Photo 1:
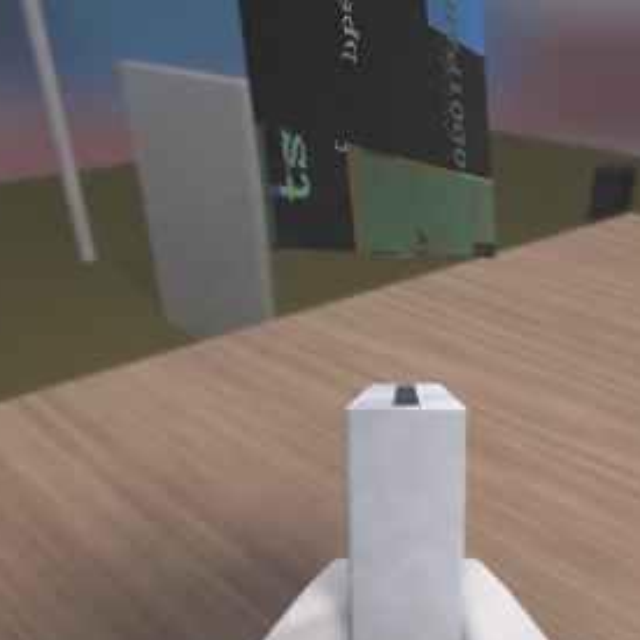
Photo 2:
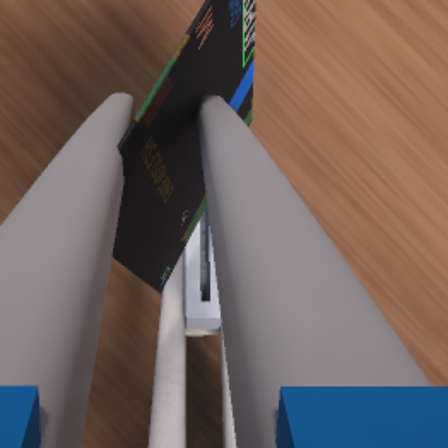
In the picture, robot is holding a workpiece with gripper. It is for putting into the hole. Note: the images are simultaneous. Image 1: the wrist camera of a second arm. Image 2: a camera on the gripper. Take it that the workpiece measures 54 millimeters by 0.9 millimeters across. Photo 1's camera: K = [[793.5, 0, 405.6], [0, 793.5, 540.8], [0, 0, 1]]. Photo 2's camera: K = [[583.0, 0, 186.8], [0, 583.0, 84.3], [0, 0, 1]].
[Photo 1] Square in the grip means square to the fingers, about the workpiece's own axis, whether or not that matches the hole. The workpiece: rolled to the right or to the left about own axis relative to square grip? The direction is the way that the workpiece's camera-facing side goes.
left
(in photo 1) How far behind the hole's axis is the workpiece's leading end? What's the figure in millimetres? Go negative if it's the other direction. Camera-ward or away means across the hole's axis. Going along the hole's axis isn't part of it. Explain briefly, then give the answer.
Photo 1: leading end at [409, 254], hole at [406, 392]
Photo 2: leading end at [207, 201], hole at [204, 204]
Let g be the gap along the axis, d the offset away from photo 1's camera, and s the offset to the right in photo 1
s ≈ 0.4 mm
In photo 1 it looks 16.8 mm out along the axis: 1.0 g + 0.05 d = 16.8
In photo 2 it looks 0.9 mm out along the axis: 0.27 g + 0.95 d + 0.12 s = 0.9
Solving: g = 17.0 mm, d = -3.9 mm
Final answer: -3.9
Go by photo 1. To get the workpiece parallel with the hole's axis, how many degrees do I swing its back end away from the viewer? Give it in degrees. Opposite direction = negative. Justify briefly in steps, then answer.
If it were straight, the workpiece would be seen about 97° from end-on
It's seen about 94° from end-on
Its back end leans 97 - 94 = 3° toward the viewer, so its leading end points away from the viewer
Final answer: 3
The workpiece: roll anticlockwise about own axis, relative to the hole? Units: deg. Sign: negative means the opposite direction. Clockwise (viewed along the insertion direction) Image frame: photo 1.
-29
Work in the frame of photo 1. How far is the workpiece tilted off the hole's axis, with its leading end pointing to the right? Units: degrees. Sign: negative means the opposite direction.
5
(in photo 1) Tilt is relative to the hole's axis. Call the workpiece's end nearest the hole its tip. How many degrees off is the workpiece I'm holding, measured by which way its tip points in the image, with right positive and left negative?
5°
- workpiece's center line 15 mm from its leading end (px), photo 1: [397, 120]
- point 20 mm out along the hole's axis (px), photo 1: [406, 233]
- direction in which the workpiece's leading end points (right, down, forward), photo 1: [0.09, 0.96, 0.27]
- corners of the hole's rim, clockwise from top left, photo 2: [198, 120], [207, 120], [210, 301], [200, 301]
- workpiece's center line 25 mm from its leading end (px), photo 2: [201, 176]
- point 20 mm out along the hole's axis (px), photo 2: [206, 184]
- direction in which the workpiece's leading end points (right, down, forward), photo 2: [0.09, 0.42, 0.90]
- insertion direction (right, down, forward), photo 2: [-0.01, 0.46, 0.89]
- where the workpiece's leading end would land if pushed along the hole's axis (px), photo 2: [205, 217]
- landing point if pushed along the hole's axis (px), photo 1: [408, 394]
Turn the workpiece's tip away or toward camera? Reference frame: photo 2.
toward
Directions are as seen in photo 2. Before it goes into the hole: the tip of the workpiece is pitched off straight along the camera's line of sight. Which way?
Away from the lens
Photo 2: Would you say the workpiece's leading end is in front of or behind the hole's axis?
in front
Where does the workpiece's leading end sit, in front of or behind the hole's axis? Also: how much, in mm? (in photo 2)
3.9 mm in front
